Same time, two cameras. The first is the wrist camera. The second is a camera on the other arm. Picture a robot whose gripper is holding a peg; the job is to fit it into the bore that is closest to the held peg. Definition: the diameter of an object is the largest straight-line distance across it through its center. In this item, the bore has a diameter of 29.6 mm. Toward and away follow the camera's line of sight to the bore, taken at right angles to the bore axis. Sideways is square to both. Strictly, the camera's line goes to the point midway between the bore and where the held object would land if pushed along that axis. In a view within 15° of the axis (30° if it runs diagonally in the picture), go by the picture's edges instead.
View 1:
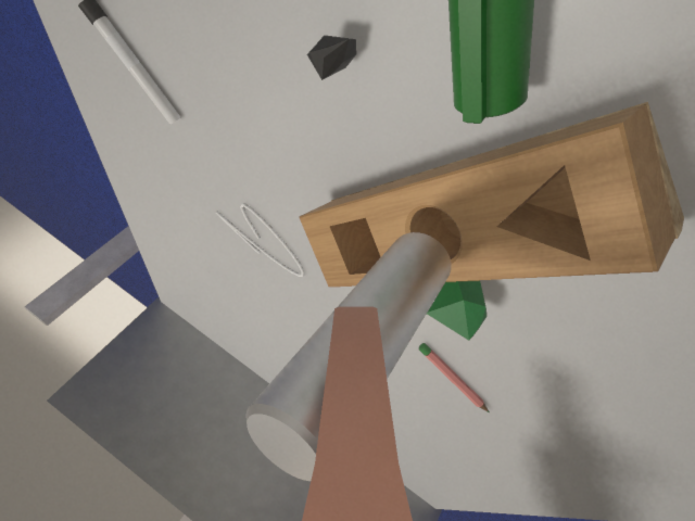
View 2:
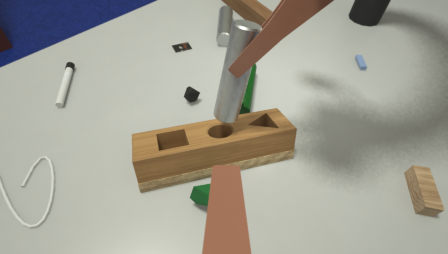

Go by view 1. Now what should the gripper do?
Swing the peg's rear end 10° up in the image and 8° farther from the camera, pivoting on its leading end. Shift the peg 5.8 mm up in the image and 4.6 mm farther from the camera. Then push it straight in.
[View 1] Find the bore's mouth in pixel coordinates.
[432, 236]
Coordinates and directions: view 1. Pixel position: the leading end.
[421, 259]
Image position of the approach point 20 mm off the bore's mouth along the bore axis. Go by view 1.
[408, 252]
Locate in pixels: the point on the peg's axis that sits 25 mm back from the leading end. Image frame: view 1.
[399, 288]
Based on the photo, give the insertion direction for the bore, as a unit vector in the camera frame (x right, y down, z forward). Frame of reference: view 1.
[0.67, -0.41, 0.61]
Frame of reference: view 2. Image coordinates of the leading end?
[225, 116]
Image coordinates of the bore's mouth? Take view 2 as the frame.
[220, 130]
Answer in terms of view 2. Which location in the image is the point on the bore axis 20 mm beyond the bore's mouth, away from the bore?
[219, 116]
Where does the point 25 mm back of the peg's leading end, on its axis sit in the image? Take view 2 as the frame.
[229, 98]
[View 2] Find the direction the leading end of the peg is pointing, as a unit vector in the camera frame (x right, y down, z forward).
[-0.19, 0.79, 0.58]
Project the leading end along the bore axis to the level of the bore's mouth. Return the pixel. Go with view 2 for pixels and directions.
[225, 130]
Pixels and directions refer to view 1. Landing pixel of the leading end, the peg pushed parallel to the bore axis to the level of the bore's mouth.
[444, 241]
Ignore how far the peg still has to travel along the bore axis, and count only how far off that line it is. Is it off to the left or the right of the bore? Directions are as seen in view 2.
right
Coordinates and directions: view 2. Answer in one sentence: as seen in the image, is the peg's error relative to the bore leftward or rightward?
Its error is rightward.
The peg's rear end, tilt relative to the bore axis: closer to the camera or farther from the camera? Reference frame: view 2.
closer
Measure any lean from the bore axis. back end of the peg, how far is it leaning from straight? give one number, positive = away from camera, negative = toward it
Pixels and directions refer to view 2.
-4°
